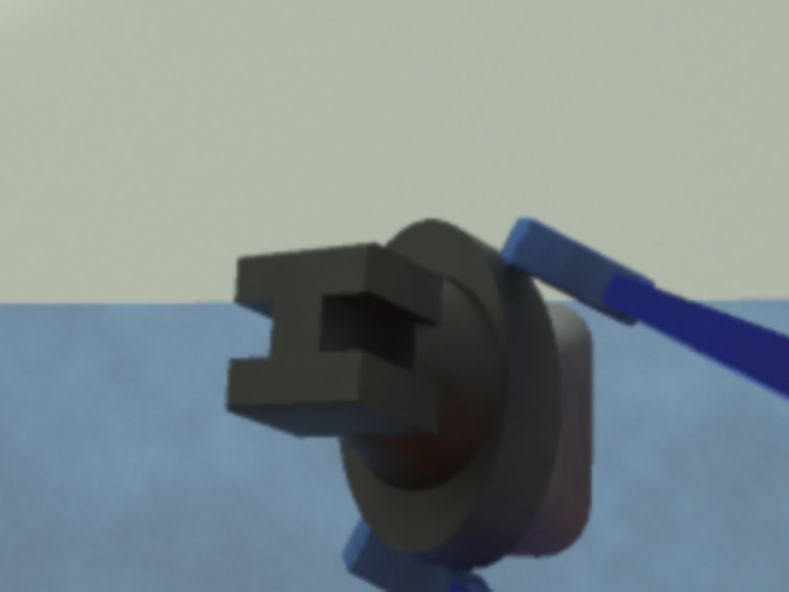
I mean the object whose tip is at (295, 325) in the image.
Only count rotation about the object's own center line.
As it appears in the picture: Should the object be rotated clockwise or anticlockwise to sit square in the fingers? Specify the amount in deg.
29° clockwise

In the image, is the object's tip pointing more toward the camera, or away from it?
Toward
